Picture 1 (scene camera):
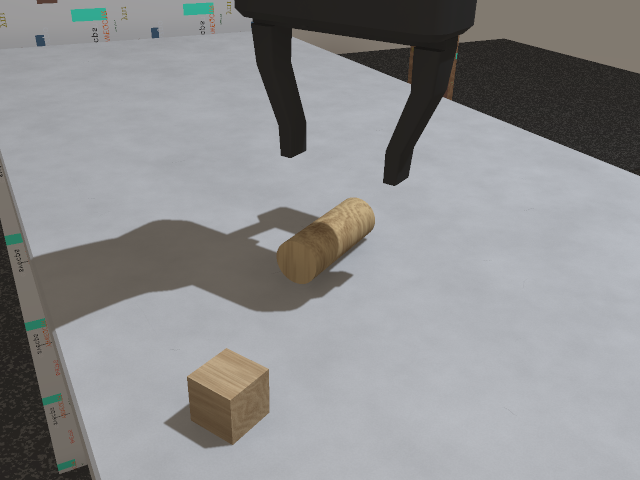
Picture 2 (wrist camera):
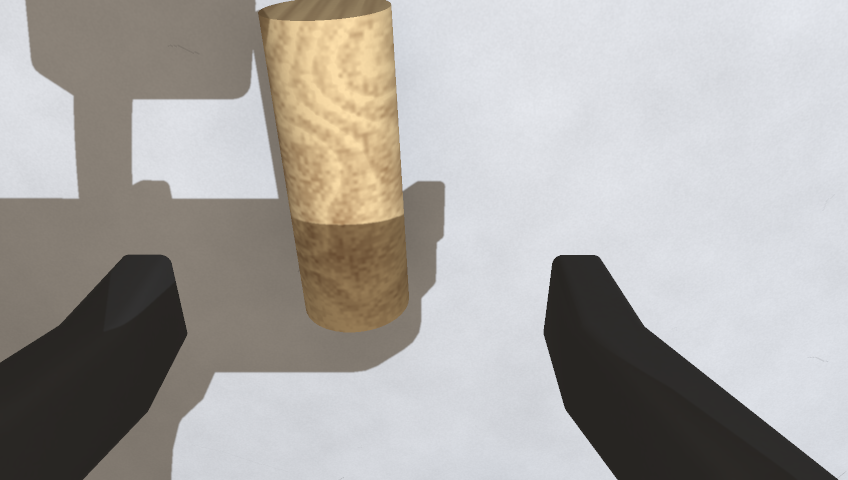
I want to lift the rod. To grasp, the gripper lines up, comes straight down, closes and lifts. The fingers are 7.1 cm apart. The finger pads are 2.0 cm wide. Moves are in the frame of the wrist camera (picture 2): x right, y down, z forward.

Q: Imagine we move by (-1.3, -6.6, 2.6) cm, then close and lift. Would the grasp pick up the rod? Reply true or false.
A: true

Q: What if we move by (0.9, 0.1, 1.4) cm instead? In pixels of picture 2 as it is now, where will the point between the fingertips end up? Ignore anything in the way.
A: (412, 296)

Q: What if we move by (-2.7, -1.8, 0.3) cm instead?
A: (230, 205)

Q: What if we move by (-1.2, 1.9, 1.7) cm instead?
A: (314, 378)

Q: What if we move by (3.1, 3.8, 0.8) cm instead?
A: (517, 479)
